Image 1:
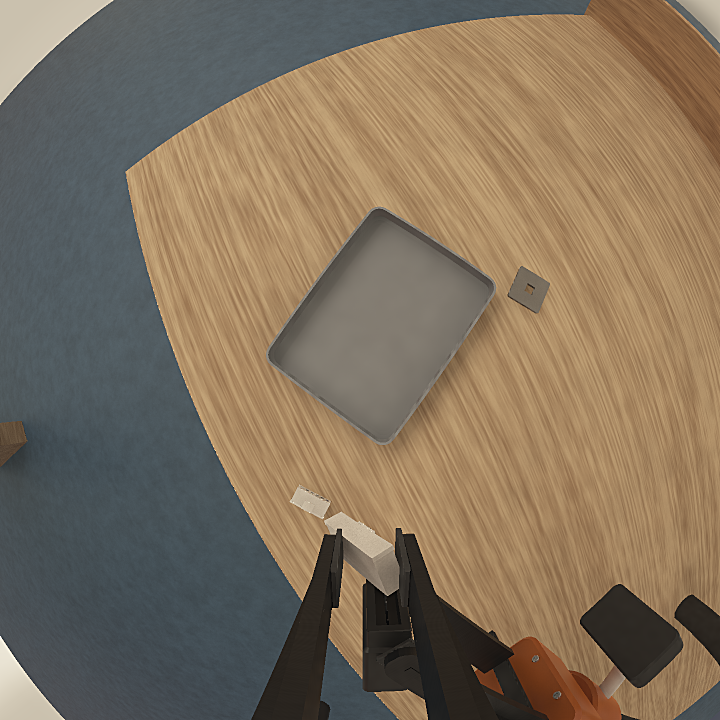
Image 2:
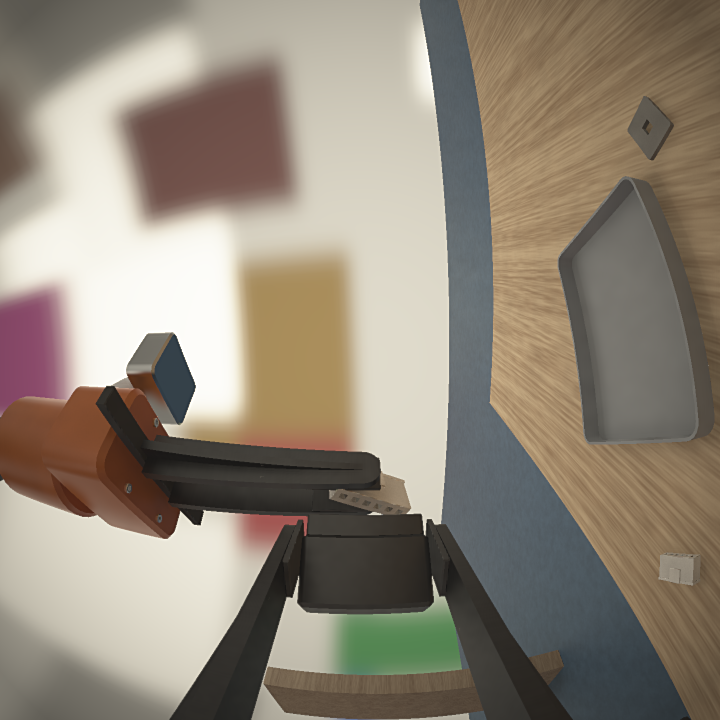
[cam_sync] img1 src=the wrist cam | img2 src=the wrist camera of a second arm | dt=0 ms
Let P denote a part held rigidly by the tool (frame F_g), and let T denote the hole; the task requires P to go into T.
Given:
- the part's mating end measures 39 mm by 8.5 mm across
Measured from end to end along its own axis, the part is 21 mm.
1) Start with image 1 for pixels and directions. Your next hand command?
Swing the part's rear end 17° to the right and 7° further from the camera, pivoting on its leading end. Twist it 30° clockwise, as seen from its rear end. Move the part 6.8 mm to the right and 3.2 mm nearer to the camera. Then guide it straight in.
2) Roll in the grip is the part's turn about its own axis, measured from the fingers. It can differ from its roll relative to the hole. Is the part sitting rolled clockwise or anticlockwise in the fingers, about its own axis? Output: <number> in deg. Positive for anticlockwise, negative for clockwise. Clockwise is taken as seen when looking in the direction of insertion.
31
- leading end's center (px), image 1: (370, 570)
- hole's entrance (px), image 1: (386, 595)
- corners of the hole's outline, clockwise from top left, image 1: (373, 570), (393, 570), (401, 624), (376, 625)
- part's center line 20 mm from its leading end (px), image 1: (355, 533)
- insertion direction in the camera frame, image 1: [0.01, 1.00, -0.02]
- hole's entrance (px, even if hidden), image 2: (364, 521)
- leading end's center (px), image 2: (372, 504)
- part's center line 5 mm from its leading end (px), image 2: (370, 497)
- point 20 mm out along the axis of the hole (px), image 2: (364, 482)
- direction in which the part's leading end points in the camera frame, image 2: [0.11, 0.40, -0.91]
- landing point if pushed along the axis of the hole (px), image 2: (372, 527)
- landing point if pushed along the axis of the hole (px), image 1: (369, 590)
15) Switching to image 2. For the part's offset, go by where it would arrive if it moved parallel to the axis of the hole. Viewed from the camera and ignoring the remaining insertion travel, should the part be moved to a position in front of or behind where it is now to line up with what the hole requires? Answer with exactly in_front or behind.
in_front
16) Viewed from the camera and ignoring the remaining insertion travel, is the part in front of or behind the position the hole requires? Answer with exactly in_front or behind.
behind
